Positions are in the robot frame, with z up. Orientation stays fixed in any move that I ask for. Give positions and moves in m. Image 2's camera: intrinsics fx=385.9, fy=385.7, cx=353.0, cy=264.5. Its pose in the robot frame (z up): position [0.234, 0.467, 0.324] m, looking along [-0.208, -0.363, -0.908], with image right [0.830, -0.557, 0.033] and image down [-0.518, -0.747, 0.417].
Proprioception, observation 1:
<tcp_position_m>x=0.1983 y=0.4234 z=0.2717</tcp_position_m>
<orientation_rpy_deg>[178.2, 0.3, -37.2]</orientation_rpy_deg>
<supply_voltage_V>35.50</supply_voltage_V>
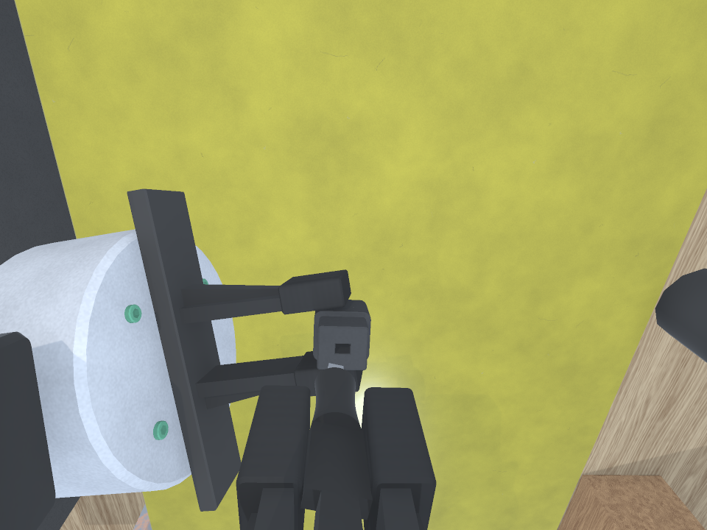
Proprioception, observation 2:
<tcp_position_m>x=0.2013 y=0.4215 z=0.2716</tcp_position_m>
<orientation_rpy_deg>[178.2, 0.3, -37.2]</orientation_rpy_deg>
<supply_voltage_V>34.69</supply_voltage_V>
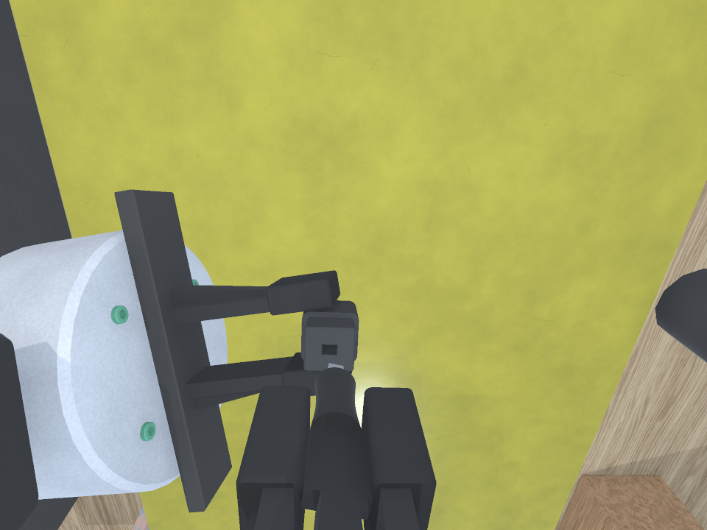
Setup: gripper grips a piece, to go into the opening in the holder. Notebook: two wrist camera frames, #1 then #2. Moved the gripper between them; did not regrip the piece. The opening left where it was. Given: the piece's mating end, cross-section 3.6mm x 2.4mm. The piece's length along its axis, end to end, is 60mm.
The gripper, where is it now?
x=0.2013 y=0.4215 z=0.2716
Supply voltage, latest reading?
34.69 V
